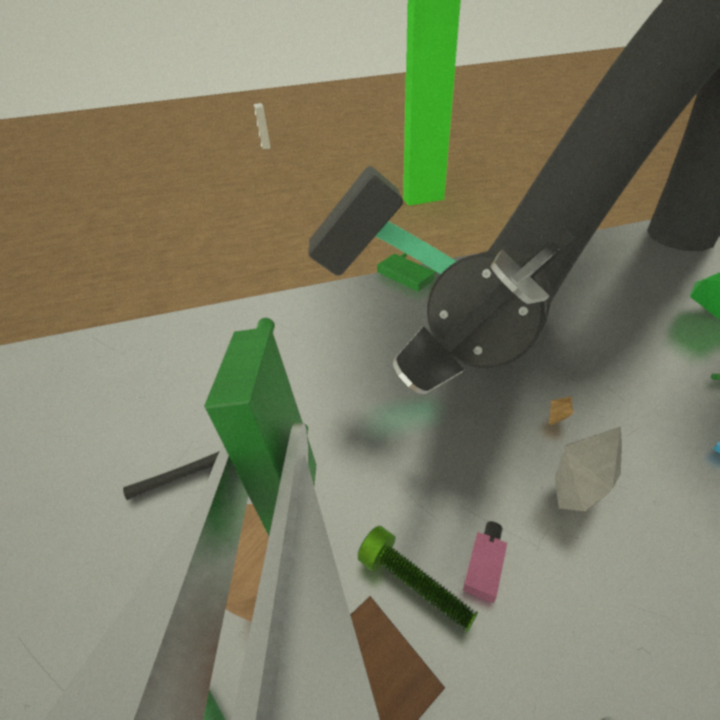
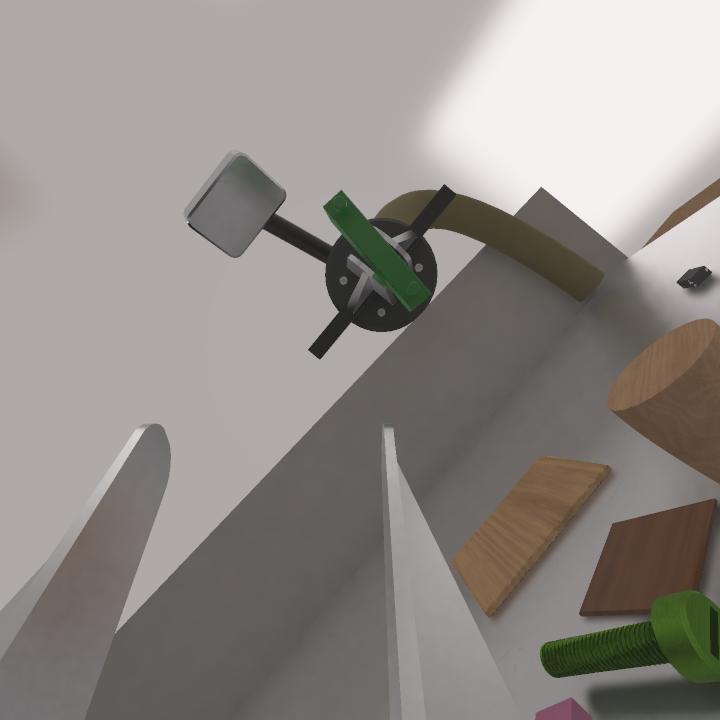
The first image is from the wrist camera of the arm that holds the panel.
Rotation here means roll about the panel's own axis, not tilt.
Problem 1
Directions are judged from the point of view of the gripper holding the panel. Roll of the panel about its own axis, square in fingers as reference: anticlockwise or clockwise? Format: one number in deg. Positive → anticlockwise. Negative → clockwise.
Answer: 9

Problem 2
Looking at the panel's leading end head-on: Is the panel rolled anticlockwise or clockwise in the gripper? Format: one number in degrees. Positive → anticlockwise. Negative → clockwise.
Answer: -9
